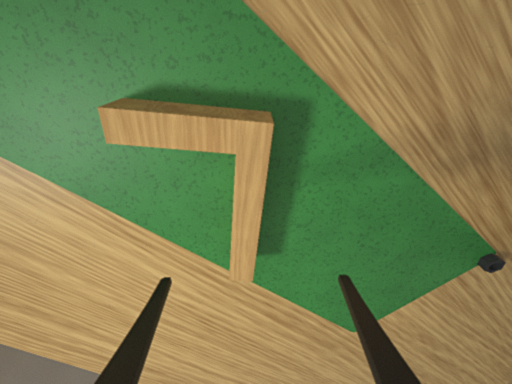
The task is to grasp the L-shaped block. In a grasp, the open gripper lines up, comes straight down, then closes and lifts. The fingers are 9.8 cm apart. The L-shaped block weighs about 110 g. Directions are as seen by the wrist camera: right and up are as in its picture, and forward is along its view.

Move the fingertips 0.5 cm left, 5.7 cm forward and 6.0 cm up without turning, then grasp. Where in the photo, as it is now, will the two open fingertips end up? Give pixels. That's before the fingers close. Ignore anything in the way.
(189, 182) and (308, 180)

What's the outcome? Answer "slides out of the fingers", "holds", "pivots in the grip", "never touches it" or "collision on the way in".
holds

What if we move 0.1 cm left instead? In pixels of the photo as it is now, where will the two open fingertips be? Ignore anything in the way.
(169, 279) and (335, 277)

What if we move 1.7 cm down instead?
(171, 308) and (338, 305)

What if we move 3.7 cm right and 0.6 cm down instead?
(234, 289) and (401, 287)

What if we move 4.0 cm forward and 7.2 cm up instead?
(190, 164) and (319, 162)

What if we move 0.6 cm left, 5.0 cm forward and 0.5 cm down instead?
(186, 263) and (309, 261)

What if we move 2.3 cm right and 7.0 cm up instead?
(211, 159) and (377, 157)

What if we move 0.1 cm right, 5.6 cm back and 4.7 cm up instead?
(116, 205) and (396, 201)

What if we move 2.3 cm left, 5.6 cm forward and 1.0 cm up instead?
(167, 242) and (286, 240)
